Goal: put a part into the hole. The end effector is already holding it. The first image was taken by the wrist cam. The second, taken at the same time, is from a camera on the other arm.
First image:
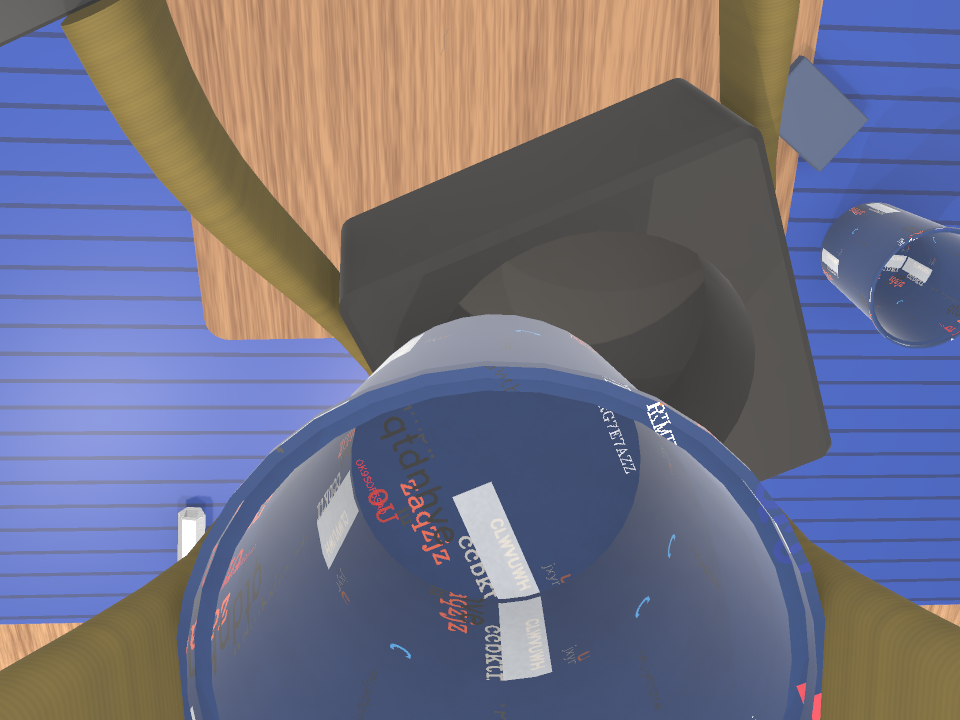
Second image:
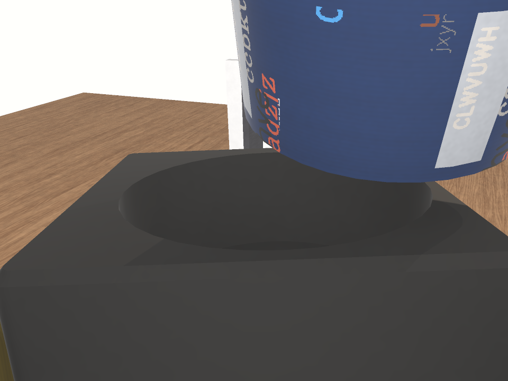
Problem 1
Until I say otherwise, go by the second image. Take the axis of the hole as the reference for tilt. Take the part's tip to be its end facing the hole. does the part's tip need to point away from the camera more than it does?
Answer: no
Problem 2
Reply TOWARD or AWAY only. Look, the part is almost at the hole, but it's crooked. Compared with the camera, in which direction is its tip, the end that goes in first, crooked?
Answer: AWAY
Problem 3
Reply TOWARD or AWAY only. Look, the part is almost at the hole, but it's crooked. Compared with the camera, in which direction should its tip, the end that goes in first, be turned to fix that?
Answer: TOWARD
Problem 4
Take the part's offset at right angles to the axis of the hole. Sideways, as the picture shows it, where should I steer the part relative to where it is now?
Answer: Further left
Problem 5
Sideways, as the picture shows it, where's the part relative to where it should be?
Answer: Too far right
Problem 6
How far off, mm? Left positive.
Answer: -19.2 mm
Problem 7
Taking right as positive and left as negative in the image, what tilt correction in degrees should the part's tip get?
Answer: 3°
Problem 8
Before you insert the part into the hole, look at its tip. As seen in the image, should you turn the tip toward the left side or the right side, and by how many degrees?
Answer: The right side, 3 degrees
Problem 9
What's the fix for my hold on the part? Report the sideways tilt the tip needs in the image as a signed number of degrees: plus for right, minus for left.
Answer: 3°
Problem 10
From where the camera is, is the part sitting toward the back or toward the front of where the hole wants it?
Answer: front
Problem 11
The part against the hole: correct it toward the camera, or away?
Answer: away
